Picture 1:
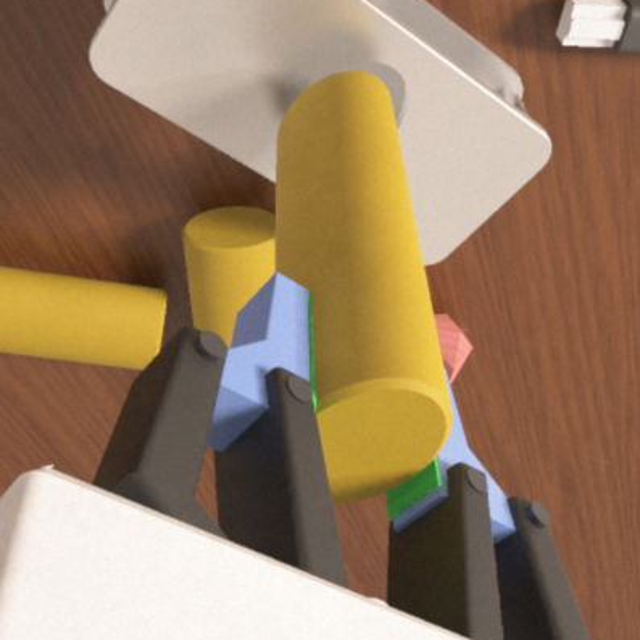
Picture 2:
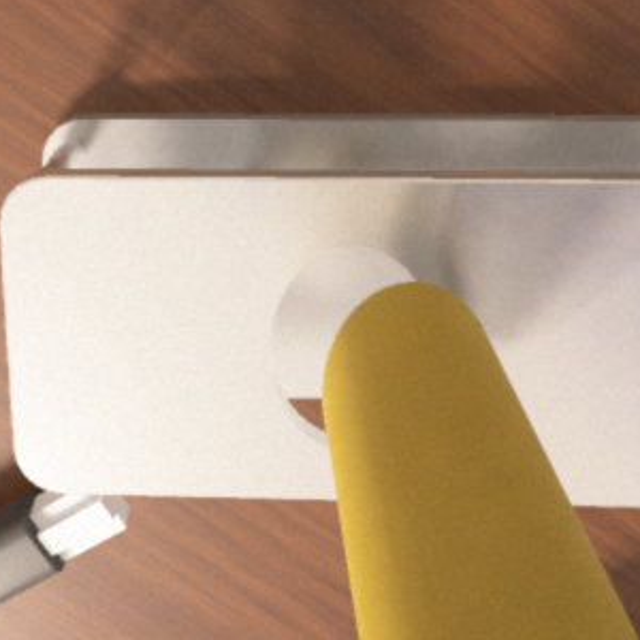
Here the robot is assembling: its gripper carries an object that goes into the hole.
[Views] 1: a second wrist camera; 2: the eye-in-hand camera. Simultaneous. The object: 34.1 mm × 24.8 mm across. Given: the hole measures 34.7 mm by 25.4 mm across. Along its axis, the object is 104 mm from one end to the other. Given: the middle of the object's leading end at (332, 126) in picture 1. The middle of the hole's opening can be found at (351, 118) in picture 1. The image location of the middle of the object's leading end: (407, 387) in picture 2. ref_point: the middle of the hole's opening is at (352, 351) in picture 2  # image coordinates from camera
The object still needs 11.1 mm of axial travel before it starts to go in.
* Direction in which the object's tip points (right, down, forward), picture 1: [0.00, -0.67, 0.74]
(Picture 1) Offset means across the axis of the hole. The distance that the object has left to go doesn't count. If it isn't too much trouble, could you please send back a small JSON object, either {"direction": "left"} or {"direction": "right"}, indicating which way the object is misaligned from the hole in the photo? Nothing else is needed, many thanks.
{"direction": "left"}
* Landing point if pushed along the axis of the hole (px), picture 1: (329, 104)
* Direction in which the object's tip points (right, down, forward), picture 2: [0.01, -0.27, 0.96]
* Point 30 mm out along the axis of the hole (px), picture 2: (366, 458)
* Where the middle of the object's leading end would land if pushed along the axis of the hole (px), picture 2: (399, 352)
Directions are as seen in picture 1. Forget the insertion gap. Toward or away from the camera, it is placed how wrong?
Too much toward the camera
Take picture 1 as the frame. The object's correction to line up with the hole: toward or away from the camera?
Away
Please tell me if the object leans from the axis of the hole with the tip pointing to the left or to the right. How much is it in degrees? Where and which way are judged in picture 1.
1.8° right
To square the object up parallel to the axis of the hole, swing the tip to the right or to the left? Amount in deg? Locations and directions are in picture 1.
1.8° left
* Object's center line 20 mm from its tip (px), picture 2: (431, 464)
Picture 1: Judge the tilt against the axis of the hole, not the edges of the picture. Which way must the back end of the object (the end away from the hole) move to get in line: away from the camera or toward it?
Away from the camera
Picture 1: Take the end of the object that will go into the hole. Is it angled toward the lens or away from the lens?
Away from the lens
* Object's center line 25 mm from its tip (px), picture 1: (337, 181)
